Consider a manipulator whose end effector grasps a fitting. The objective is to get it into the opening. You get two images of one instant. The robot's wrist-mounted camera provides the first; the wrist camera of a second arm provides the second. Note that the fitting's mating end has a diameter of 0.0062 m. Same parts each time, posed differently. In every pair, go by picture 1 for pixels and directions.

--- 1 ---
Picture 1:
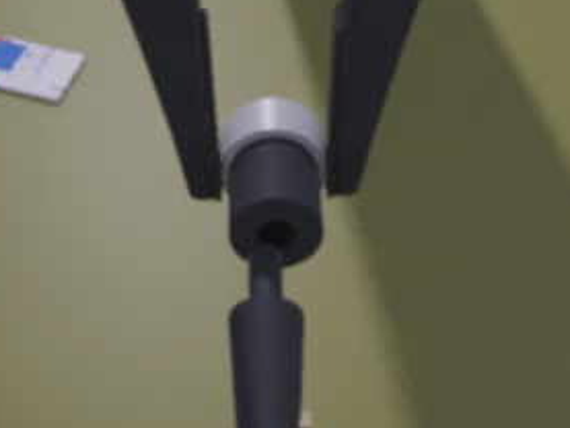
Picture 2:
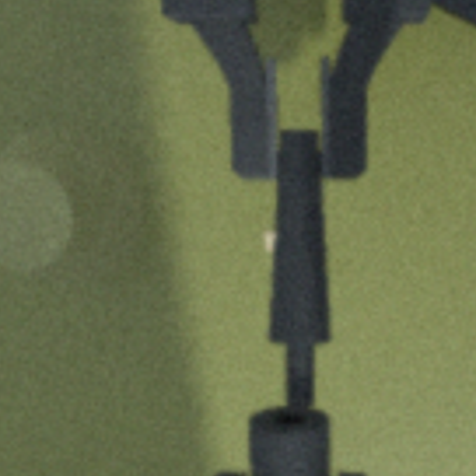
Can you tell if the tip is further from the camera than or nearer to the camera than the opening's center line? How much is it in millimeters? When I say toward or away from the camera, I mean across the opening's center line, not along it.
2.6 mm further
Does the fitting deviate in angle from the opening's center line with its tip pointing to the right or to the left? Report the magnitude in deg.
1° right
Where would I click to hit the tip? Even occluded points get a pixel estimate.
(265, 255)
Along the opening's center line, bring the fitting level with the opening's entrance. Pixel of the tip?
(264, 246)

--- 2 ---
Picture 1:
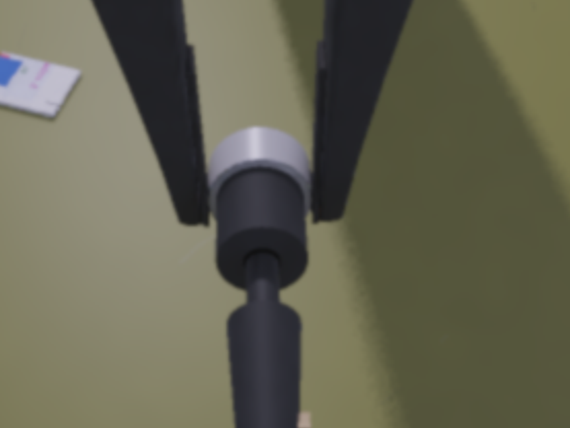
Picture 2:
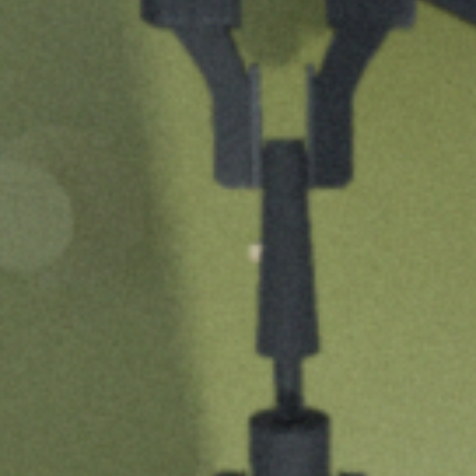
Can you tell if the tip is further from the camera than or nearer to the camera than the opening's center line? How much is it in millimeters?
0.0 mm
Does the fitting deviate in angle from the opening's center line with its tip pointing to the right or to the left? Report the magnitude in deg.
0°
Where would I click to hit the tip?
(262, 264)
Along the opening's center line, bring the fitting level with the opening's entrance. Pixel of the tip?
(262, 261)

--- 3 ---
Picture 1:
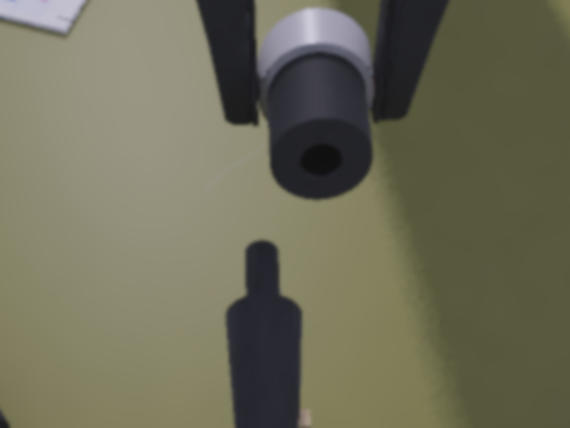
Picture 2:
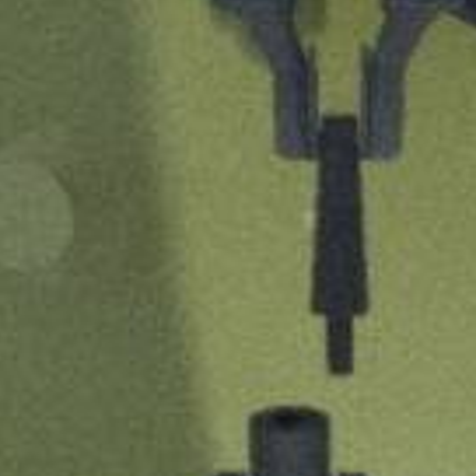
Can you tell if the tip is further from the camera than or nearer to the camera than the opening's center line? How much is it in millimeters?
14.2 mm further
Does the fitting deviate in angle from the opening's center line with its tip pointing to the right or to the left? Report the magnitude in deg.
0°
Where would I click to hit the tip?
(261, 250)
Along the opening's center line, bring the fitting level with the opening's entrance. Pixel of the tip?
(260, 226)

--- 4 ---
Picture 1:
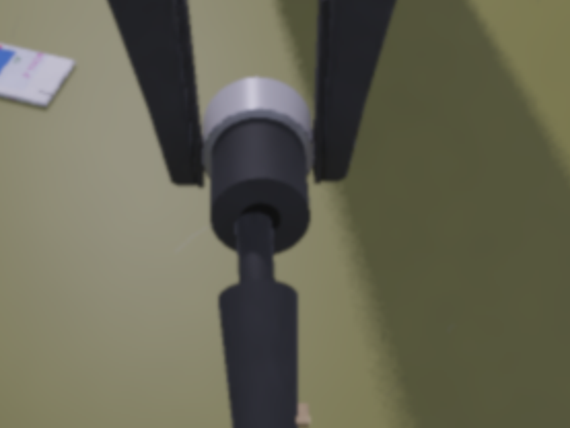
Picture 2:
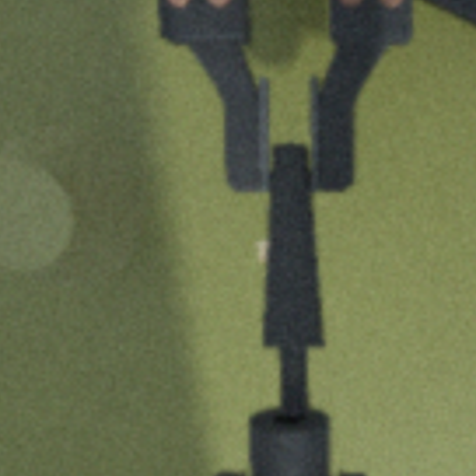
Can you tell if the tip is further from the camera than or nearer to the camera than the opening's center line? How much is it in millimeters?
0.3 mm nearer
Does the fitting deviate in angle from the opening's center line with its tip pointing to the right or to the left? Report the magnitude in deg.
1° left
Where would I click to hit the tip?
(253, 222)
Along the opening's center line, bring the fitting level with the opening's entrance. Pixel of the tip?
(253, 218)
